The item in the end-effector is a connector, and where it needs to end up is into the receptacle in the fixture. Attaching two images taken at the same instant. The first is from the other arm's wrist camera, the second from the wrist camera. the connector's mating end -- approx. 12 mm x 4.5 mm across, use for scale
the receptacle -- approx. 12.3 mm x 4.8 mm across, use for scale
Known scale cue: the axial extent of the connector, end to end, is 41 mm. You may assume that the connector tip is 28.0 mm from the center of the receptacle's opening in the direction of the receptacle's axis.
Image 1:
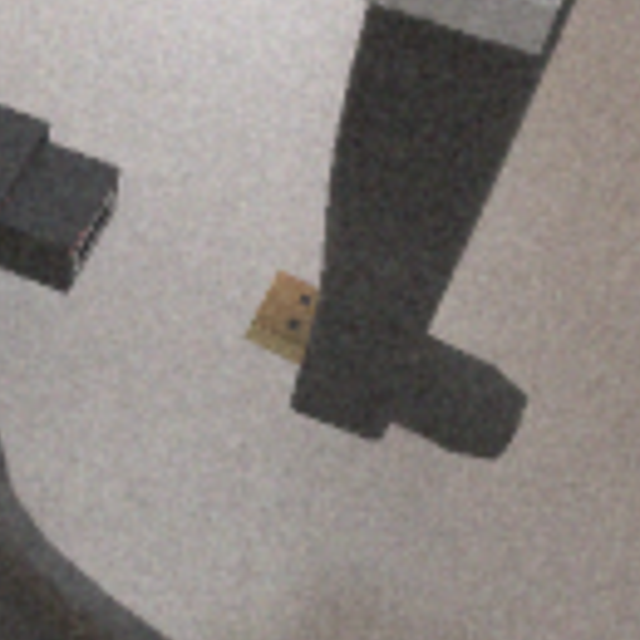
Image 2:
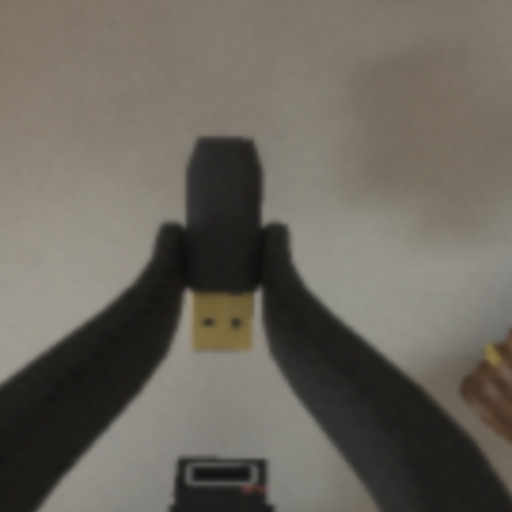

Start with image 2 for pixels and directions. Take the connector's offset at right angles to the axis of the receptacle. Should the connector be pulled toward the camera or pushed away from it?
pulled

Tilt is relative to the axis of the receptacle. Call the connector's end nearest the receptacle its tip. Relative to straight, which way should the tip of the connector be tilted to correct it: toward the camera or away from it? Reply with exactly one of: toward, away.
away

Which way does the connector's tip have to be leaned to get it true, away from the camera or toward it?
Away

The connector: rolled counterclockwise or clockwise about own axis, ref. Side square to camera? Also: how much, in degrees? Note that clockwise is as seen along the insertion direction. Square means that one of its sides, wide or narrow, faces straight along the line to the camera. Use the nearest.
1° clockwise

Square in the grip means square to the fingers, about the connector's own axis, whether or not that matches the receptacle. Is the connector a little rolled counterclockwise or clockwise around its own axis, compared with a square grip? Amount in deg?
0°

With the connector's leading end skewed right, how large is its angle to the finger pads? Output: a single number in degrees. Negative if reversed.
-1

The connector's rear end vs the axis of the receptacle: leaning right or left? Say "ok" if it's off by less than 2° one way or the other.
ok
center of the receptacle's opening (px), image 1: [94, 230]
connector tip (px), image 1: [261, 302]
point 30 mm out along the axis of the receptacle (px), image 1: [276, 299]
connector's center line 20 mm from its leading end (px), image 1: [381, 363]
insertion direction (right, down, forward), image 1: [-0.89, -0.37, 0.29]
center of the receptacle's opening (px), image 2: [221, 474]
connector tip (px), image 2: [222, 347]
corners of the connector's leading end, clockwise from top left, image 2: [192, 342], [252, 343], [252, 351], [190, 350]
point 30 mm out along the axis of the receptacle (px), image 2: [221, 342]
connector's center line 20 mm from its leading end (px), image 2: [223, 248]
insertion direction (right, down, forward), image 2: [-0.02, 0.95, 0.31]
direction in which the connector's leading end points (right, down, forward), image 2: [-0.02, 0.99, 0.16]
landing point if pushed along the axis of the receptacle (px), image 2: [221, 468]
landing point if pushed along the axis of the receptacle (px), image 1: [92, 239]

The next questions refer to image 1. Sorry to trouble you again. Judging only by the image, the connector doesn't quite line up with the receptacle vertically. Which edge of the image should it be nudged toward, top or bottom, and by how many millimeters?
Top, 1.3 mm

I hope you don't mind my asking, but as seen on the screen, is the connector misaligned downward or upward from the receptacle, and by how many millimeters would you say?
Downward, 1.3 mm

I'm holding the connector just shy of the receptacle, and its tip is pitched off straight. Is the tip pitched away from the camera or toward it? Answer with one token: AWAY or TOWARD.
TOWARD
